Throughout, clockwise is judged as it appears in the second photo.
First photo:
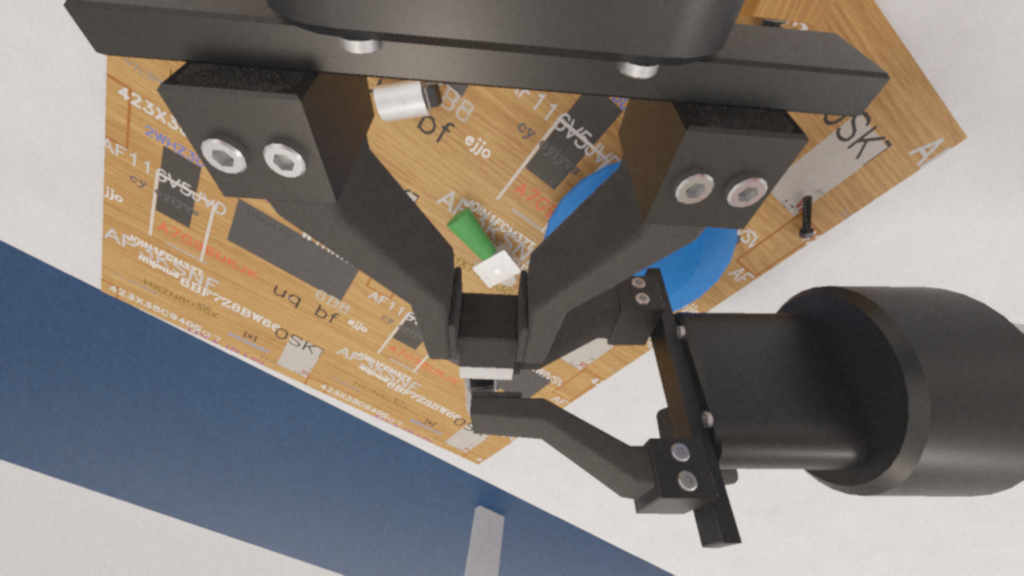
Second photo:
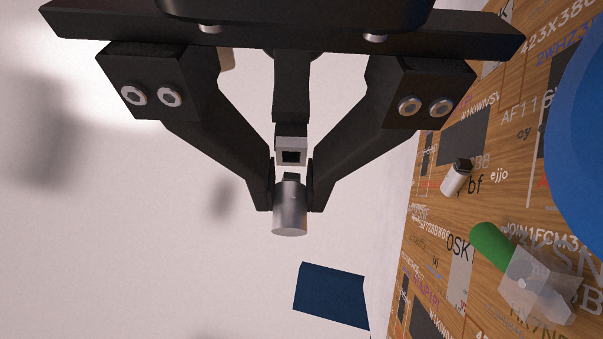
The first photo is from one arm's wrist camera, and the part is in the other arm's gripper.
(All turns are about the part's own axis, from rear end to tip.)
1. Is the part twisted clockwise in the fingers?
yes

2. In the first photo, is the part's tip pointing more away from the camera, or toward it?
toward
